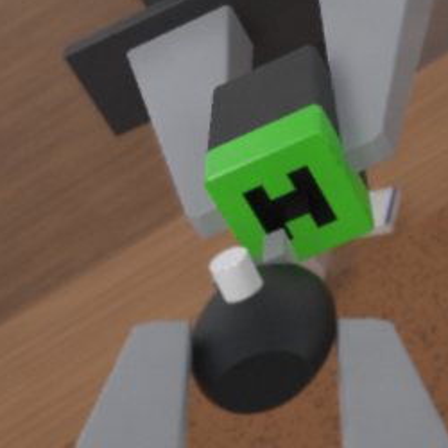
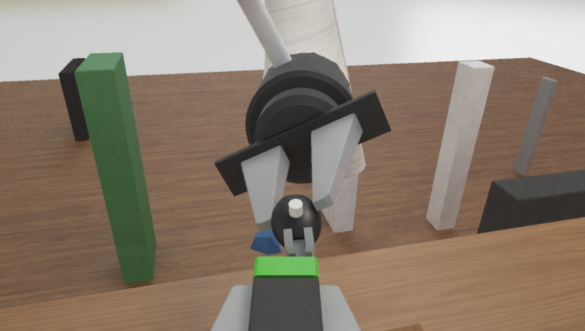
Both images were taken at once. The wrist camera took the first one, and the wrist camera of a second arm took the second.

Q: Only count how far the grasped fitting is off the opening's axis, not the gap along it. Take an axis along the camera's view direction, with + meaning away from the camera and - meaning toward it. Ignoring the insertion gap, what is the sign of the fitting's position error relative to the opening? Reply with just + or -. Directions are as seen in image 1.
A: +
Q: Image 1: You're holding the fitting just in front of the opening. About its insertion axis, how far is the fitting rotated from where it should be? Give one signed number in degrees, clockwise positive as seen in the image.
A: +3°
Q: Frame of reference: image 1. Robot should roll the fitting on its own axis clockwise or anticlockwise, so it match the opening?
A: anticlockwise
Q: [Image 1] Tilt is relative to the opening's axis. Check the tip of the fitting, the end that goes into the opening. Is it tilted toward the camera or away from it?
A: Away from it
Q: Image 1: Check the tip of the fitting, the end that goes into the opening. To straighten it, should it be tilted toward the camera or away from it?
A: Toward the camera
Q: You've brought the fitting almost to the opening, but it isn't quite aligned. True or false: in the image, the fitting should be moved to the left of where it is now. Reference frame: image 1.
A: False
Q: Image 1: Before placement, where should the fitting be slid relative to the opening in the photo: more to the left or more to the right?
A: It should be slid more to the right.
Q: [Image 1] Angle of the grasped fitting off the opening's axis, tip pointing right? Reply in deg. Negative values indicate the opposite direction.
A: 0
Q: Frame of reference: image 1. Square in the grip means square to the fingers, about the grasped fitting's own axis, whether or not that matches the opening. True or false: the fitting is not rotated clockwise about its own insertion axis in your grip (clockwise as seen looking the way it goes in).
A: True
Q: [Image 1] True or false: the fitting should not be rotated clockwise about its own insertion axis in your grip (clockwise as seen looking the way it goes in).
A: False
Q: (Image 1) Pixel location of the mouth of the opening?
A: (290, 206)
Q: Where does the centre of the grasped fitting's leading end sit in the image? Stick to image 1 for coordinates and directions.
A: (264, 265)
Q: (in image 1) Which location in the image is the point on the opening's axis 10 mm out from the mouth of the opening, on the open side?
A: (291, 246)
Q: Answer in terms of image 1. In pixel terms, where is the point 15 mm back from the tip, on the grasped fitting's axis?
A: (263, 319)
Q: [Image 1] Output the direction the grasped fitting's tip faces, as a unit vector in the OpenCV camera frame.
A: [-0.02, -0.24, 0.97]
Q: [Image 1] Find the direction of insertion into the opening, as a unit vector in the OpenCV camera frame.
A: [-0.02, -0.40, 0.92]
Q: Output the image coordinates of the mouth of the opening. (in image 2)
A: (286, 277)
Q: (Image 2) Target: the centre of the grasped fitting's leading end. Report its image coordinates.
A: (300, 259)
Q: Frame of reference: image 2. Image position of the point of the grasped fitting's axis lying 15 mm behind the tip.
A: (296, 227)
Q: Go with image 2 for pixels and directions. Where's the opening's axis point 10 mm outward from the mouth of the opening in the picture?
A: (286, 256)
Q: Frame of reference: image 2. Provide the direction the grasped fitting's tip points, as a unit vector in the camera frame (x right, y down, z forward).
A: [0.08, 0.65, -0.75]
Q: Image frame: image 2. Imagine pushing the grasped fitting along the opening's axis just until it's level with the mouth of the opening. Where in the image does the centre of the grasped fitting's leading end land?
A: (301, 280)
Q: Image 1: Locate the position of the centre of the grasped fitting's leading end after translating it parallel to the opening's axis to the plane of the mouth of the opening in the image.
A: (264, 226)
